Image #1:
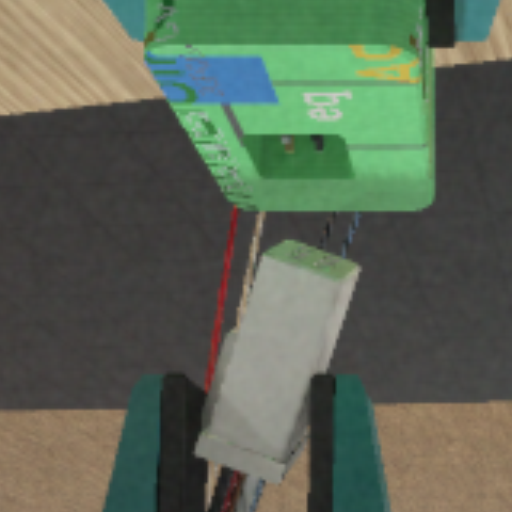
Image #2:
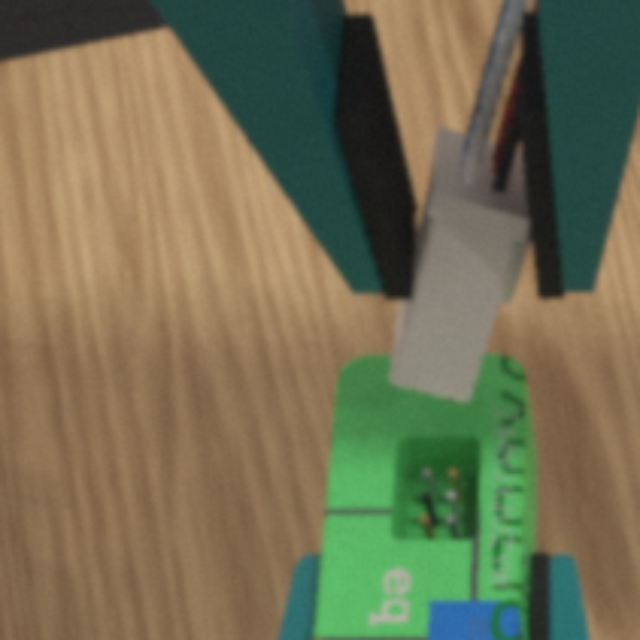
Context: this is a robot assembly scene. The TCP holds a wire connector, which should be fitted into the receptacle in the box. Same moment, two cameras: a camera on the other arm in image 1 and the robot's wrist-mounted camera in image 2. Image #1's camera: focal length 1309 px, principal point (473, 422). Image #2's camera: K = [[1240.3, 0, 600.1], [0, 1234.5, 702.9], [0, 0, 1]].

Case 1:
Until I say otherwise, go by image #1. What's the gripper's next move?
Tilt the wire connector's tail end 16° right and 26° toward the camera, pivoting on its tip. Shift the wire connector 1 mm left and 10 mm toward the camera. Then slide it straight in.

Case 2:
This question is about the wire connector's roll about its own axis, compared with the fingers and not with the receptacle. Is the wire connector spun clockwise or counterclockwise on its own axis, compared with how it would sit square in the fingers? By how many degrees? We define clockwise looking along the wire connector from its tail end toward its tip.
4° counterclockwise
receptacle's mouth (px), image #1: (300, 158)
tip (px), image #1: (314, 258)
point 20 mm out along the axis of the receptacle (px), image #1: (295, 397)
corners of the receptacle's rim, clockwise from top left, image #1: (238, 134), (343, 134), (356, 179), (261, 179)
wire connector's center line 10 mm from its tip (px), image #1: (281, 360)
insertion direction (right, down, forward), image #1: [0.00, -0.99, 0.14]
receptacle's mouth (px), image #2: (436, 487)
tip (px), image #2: (431, 363)
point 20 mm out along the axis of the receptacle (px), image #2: (399, 365)
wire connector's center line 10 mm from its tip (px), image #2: (456, 269)
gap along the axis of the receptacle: 6 mm
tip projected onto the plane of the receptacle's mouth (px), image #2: (440, 398)
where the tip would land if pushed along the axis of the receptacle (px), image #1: (315, 195)

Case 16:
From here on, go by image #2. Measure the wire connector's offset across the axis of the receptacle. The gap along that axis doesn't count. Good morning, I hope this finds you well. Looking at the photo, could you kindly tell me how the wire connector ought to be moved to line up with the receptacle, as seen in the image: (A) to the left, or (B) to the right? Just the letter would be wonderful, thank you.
A

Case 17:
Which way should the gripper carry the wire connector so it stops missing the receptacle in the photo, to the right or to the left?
It should carry it to the left.
